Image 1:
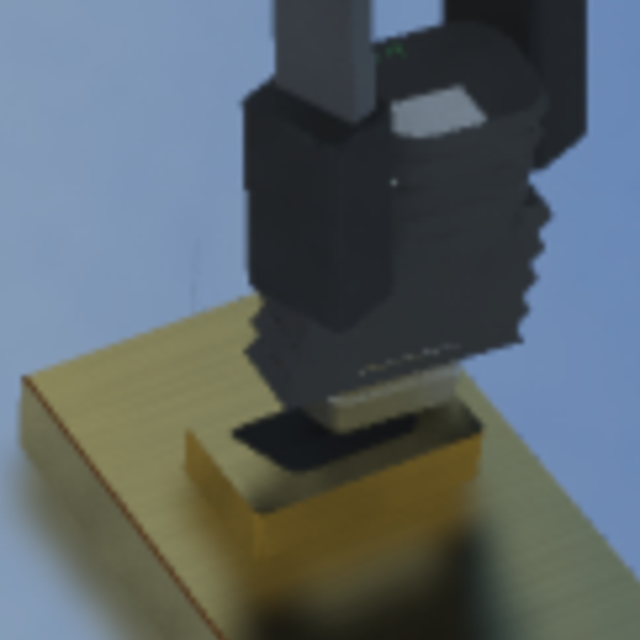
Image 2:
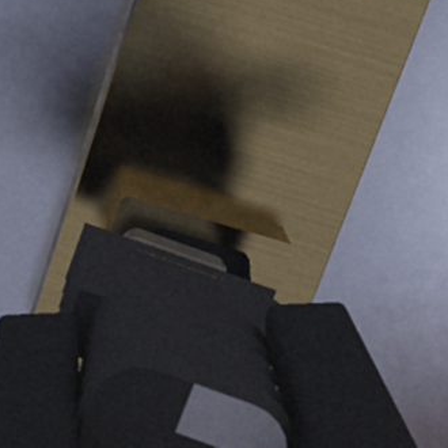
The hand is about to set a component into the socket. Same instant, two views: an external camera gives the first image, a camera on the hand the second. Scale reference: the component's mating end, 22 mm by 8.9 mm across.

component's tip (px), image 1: x=375, y=391
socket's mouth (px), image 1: x=335, y=425
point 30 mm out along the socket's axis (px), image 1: x=356, y=226
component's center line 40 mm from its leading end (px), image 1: x=432, y=123
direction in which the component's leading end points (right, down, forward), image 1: [-0.12, 0.81, 0.57]
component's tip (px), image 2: x=168, y=265
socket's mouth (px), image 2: x=193, y=265
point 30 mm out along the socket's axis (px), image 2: x=219, y=373
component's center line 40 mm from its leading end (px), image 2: x=178, y=413
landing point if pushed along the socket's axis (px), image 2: x=167, y=256
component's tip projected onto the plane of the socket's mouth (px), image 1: x=372, y=413

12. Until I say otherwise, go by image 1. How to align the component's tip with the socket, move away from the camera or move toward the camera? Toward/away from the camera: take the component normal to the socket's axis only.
toward

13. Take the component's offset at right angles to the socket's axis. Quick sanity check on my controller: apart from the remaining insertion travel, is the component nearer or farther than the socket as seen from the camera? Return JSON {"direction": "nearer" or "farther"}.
{"direction": "farther"}

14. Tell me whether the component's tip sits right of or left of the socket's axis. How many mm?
right, 3.9 mm

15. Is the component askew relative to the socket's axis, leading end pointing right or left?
left

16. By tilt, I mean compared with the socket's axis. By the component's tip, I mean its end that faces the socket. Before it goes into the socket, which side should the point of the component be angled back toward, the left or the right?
It should be angled back toward the right.

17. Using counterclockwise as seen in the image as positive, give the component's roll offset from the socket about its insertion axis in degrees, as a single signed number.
-2

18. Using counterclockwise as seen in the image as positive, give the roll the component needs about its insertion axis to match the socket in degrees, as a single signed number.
2

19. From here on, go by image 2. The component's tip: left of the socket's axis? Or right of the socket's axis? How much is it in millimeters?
left, 4.0 mm

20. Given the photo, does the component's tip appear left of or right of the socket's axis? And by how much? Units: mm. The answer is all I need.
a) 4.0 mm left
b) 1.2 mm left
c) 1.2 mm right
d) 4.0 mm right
a
